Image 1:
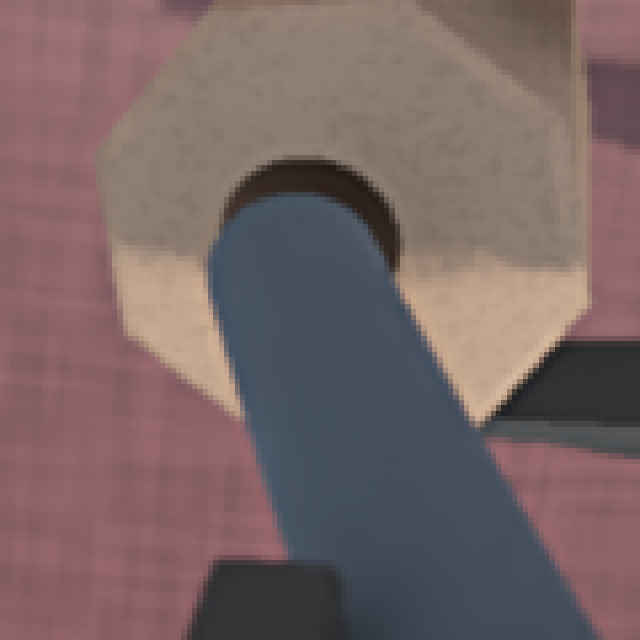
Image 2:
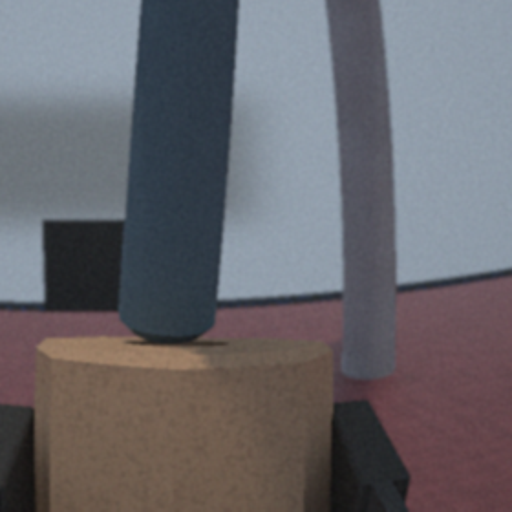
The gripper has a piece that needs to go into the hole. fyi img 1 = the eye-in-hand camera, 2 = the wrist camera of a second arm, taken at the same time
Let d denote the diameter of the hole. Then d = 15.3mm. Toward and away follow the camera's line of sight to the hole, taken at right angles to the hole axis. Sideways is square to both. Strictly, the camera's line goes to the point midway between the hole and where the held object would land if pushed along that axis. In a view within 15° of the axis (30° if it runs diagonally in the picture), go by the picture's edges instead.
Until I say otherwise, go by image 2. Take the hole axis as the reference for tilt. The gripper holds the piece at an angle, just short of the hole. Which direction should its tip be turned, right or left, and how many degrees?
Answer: Right, 3 degrees
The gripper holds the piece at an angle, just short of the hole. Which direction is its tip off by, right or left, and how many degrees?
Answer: Left, 3 degrees
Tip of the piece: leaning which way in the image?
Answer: Left
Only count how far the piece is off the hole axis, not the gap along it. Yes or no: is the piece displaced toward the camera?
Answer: No
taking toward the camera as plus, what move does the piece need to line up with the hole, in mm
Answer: +1 mm
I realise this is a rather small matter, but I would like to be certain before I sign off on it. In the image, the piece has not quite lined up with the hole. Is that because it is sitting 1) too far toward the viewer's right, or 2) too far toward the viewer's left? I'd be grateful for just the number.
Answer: 2
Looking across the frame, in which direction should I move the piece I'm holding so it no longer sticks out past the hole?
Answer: To the right.
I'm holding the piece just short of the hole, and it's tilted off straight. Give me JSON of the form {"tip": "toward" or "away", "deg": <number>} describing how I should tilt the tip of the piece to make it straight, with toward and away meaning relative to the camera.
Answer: {"tip": "toward", "deg": 18}
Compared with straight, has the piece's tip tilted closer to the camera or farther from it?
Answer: Farther from the camera.
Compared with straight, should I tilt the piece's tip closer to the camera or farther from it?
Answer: Closer to the camera.
